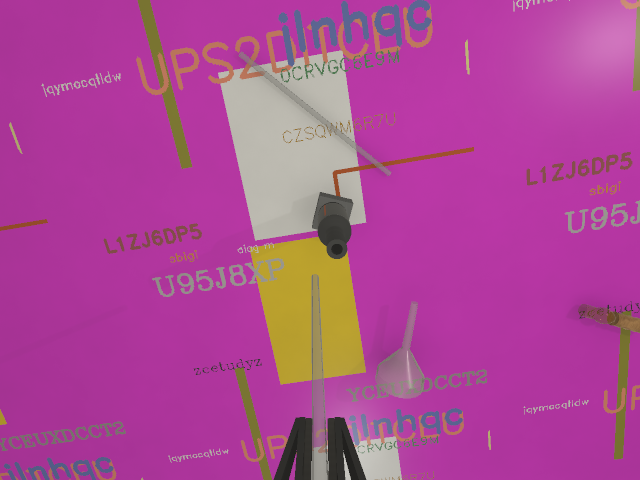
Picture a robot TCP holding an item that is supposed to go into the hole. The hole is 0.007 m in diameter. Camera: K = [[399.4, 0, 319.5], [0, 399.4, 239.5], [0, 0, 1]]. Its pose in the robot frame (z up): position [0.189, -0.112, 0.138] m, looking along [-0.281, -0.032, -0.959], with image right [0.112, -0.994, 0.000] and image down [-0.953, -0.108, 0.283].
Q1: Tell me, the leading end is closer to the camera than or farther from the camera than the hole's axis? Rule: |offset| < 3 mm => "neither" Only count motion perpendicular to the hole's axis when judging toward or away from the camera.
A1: Farther
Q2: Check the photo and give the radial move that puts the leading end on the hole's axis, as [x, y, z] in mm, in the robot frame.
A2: [16.2, -11.4, 0.0]
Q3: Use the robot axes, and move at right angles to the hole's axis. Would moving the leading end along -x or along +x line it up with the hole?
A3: +x
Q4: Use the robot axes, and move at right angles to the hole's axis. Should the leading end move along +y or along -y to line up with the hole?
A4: -y
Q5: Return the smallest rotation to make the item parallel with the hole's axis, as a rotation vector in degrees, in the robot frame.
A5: [-1, 0, 0]
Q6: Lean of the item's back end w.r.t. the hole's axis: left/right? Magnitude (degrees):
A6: 1.2° right
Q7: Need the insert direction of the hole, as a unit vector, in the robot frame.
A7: [0.00, 0.00, -1.00]
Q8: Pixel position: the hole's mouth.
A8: (336, 249)
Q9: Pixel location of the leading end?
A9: (315, 277)
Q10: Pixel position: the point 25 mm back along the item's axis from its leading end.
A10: (315, 294)
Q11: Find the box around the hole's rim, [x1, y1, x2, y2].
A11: [331, 243, 342, 254]
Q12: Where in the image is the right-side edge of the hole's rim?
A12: (342, 249)
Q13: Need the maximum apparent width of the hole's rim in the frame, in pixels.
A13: 12
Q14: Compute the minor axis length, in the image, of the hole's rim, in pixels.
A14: 11
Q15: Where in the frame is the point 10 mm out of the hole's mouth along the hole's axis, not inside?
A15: (337, 254)
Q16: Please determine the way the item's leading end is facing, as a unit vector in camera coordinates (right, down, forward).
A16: [-0.02, -0.28, 0.96]
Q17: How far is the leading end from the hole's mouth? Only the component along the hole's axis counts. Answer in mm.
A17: 7.9 mm
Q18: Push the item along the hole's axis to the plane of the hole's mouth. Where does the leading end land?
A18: (315, 272)
